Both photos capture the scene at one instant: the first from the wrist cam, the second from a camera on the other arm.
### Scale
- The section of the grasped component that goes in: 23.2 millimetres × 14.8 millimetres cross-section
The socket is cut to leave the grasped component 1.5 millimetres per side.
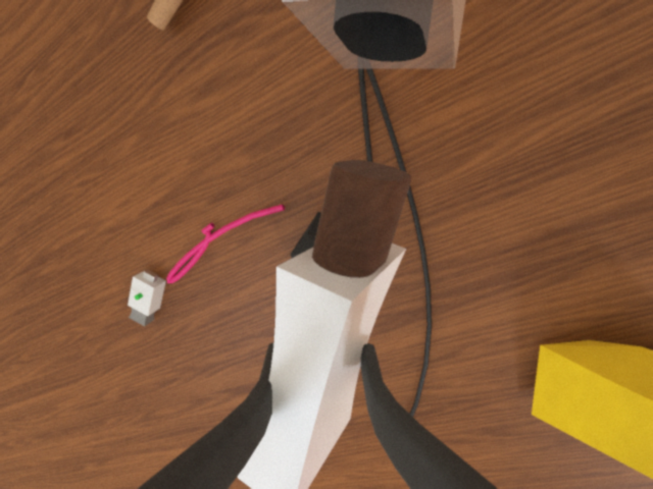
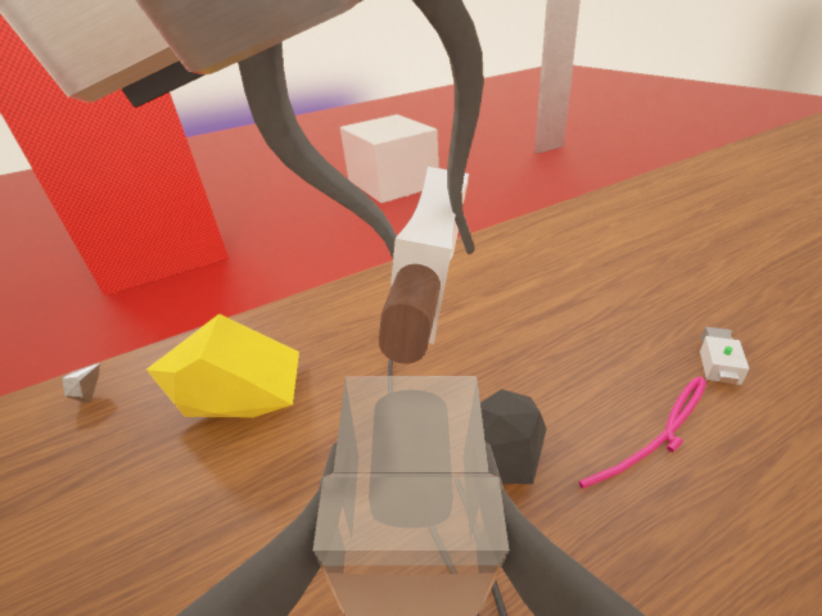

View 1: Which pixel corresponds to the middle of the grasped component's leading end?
[374, 169]
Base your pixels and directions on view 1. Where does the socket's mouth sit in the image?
[381, 40]
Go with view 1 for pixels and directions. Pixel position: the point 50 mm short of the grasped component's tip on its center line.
[325, 352]
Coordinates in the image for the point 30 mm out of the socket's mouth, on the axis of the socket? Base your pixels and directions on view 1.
[364, 184]
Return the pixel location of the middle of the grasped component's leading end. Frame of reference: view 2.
[403, 335]
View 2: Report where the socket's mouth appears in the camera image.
[410, 419]
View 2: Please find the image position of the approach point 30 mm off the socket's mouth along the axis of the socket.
[410, 329]
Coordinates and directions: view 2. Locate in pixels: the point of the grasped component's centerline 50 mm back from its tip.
[429, 251]
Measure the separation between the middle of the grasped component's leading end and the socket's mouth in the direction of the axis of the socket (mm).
26.5 mm
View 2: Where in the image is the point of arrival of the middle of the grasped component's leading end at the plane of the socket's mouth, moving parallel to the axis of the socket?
[402, 416]
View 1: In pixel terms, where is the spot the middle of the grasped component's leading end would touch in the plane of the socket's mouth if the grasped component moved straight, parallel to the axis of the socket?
[390, 37]
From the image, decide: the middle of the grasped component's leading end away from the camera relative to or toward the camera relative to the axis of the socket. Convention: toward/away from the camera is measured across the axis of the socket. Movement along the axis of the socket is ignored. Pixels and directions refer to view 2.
toward
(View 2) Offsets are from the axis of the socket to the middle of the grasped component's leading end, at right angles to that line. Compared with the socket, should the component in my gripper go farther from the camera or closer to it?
It should go farther from the camera.
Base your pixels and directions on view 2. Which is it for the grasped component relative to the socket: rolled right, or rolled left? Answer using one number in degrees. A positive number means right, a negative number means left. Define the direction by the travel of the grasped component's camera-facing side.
+5.7
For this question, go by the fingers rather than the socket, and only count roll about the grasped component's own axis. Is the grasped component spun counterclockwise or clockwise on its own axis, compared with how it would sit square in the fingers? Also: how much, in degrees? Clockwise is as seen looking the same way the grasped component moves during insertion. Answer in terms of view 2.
counterclockwise, 28.0°
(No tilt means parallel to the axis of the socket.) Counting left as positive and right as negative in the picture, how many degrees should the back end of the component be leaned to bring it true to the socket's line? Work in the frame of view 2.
10.4°
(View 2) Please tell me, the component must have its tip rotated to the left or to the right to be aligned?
To the right.
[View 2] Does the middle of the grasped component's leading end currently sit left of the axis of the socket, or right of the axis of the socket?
left
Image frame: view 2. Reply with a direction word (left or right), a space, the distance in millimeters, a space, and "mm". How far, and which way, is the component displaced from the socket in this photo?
left 2.2 mm
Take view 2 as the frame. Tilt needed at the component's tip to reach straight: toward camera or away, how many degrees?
Away, 9.4°
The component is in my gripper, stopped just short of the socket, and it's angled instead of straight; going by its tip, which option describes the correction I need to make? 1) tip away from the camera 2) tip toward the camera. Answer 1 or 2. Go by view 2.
1
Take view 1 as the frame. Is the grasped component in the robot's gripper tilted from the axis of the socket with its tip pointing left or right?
right
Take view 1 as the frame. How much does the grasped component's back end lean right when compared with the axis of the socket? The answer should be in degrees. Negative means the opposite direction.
-7.8
